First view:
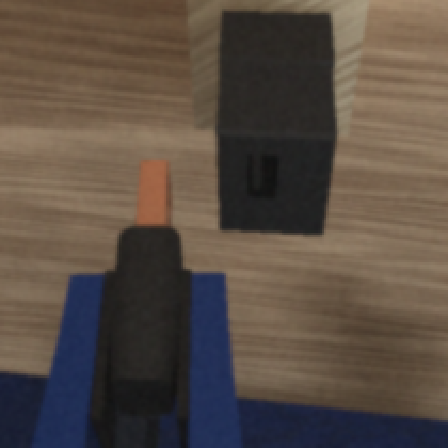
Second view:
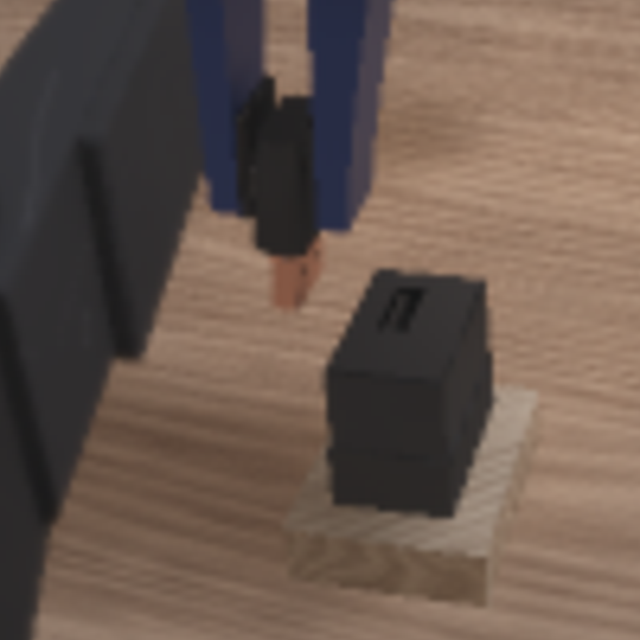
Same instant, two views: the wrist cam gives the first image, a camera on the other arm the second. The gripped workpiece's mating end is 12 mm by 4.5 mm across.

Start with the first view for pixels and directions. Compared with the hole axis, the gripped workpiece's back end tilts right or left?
right
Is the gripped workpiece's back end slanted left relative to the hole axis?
no
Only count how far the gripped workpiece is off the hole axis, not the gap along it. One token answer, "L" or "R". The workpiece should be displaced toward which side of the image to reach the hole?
R
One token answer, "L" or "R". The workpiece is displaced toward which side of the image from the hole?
L
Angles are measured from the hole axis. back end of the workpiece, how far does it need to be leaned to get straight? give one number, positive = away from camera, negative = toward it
-2°
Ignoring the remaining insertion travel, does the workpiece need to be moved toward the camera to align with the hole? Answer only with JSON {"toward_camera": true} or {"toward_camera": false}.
{"toward_camera": true}
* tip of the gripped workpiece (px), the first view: (157, 179)
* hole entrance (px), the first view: (262, 176)
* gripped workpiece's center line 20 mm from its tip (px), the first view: (149, 308)
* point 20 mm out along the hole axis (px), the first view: (260, 302)
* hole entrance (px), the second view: (401, 308)
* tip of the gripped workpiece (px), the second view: (298, 288)
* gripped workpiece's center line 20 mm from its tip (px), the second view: (294, 182)
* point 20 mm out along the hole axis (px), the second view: (394, 197)
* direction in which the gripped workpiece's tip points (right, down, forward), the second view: [-0.06, 0.85, 0.52]
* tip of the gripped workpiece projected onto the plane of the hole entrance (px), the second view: (298, 296)
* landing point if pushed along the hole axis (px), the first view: (158, 171)
